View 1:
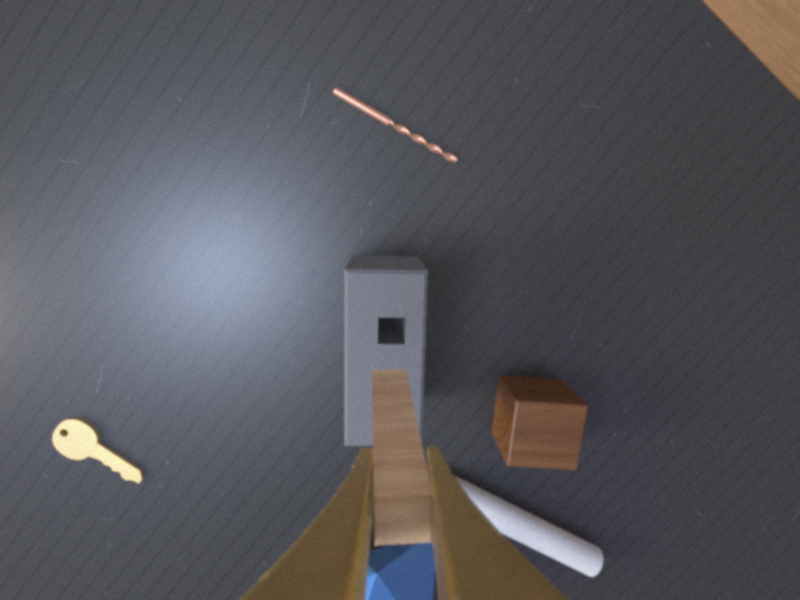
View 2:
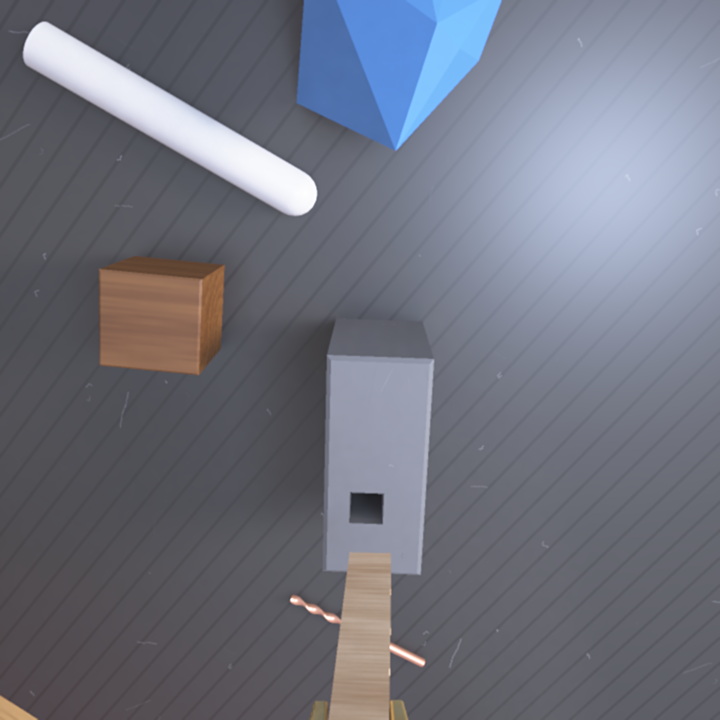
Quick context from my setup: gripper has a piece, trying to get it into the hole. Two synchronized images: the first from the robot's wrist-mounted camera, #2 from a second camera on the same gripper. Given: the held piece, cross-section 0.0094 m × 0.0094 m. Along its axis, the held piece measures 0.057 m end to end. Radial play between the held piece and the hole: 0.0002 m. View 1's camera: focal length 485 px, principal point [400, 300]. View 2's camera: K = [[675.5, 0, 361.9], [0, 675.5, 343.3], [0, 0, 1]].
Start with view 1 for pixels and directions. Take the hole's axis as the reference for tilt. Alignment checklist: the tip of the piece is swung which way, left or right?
left
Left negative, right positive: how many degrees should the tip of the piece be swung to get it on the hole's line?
2°
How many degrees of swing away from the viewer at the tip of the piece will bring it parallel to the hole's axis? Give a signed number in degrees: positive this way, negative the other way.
1
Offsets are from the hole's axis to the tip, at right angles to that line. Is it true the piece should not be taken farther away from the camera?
Yes
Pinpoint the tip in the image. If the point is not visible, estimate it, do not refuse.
[389, 385]
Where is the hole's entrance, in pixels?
[391, 331]
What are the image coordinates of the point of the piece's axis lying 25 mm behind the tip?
[393, 428]
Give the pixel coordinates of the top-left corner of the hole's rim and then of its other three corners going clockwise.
[377, 317], [405, 317], [405, 344], [377, 344]
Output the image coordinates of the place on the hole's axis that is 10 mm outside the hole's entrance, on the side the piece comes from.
[392, 338]
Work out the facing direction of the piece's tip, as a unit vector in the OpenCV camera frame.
[-0.06, -0.22, 0.97]
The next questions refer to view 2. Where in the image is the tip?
[370, 570]
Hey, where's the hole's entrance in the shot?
[366, 508]
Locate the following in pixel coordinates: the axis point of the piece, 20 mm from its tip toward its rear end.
[366, 626]
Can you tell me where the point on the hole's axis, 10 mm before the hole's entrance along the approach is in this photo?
[366, 526]
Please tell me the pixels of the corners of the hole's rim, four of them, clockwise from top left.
[349, 492], [384, 493], [382, 524], [348, 523]
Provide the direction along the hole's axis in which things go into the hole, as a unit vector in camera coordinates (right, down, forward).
[0.02, -0.25, 0.97]
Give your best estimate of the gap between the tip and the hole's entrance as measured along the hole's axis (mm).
38.5 mm
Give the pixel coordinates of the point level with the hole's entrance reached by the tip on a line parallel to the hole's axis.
[371, 491]
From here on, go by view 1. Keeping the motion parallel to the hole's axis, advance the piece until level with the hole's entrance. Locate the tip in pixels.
[387, 345]
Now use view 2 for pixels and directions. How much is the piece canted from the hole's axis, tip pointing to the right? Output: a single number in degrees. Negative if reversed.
2
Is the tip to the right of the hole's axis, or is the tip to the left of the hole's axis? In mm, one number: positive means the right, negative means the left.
1.3
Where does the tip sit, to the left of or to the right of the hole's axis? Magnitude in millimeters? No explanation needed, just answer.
Right, 1.3 mm
